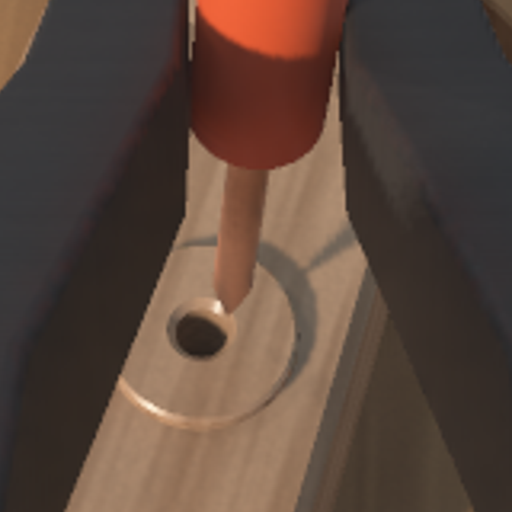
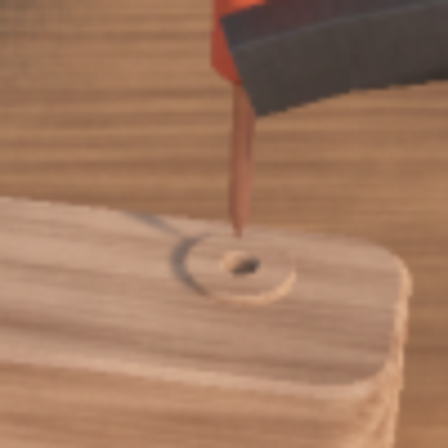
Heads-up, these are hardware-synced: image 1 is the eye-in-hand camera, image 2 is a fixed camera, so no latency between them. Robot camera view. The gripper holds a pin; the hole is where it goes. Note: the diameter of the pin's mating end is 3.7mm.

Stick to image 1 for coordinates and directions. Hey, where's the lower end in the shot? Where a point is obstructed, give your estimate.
(228, 312)
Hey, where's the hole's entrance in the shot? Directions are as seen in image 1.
(201, 329)
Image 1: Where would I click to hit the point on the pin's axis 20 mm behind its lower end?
(244, 198)
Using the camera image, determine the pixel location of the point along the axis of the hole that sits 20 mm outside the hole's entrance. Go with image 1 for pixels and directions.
(202, 217)
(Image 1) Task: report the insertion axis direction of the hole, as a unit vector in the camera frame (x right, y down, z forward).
[-0.02, 0.70, 0.71]
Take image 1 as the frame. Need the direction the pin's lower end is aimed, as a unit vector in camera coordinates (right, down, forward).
[-0.07, 0.70, 0.71]
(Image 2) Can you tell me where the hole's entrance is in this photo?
(239, 263)
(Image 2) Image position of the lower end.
(238, 238)
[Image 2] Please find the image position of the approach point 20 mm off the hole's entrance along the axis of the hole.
(245, 163)
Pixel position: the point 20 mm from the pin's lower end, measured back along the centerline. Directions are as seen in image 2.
(243, 134)
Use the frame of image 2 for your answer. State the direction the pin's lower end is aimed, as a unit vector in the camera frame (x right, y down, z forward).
[-0.01, 0.84, 0.54]
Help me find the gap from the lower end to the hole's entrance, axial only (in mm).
3.2
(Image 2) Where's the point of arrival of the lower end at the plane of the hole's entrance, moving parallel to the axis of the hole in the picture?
(237, 254)
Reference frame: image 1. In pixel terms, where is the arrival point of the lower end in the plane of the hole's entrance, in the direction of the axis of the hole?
(228, 329)
